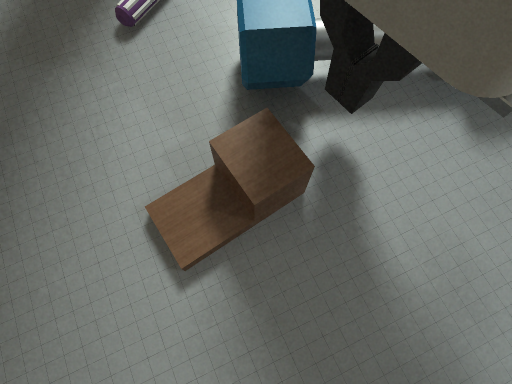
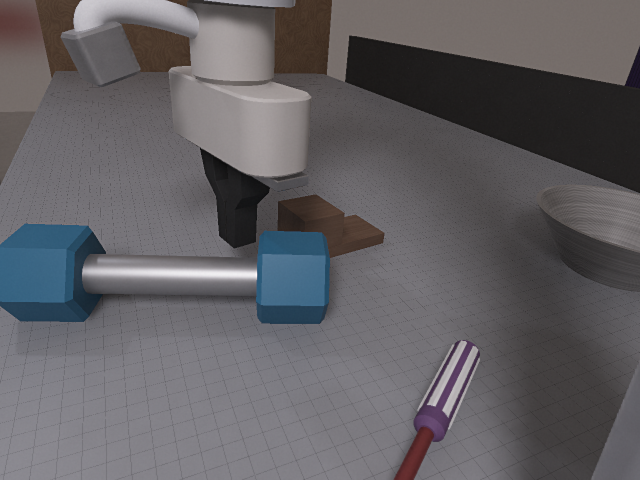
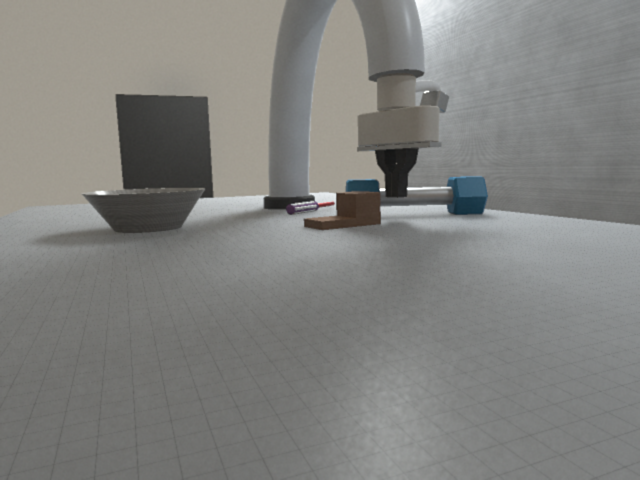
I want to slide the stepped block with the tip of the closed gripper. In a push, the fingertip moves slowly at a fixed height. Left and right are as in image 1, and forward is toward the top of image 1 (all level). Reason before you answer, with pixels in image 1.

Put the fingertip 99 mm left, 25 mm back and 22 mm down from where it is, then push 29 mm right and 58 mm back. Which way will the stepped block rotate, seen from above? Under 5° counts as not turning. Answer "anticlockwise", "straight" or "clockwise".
Center of mass: (245, 181)
Path: (178, 151) to (223, 247)
Looking along the push, its line passes 26 mm right of the center of mass.
Pushing on the right turns it counterclockwise.
Answer: anticlockwise
